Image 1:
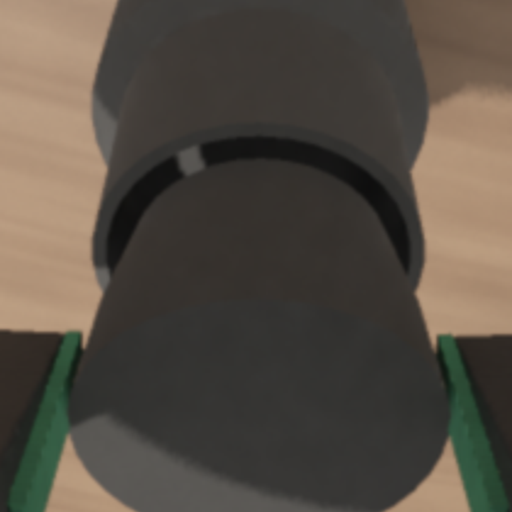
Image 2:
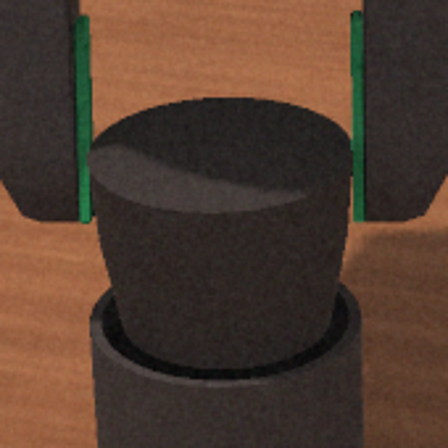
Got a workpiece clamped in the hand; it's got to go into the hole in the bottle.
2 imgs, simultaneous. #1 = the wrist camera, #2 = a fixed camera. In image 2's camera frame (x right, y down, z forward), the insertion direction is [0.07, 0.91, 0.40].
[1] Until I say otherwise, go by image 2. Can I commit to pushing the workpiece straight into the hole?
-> Yes. It's lined up and straight, so push it straight in.
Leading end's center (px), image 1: [260, 264]
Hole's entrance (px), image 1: [258, 263]
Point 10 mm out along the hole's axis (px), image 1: [257, 329]
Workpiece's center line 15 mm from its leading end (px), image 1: [259, 367]
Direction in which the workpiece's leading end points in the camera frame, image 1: [0.00, -0.47, 0.88]
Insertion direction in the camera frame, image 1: [0.00, -0.47, 0.88]
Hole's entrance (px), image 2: [224, 317]
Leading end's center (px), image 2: [226, 316]
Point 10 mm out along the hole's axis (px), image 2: [222, 249]
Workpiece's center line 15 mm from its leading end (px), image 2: [222, 213]
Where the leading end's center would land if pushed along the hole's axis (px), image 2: [226, 317]
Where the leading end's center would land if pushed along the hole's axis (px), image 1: [260, 263]

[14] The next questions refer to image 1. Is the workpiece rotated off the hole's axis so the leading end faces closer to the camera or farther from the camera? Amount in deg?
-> 0.0 degrees
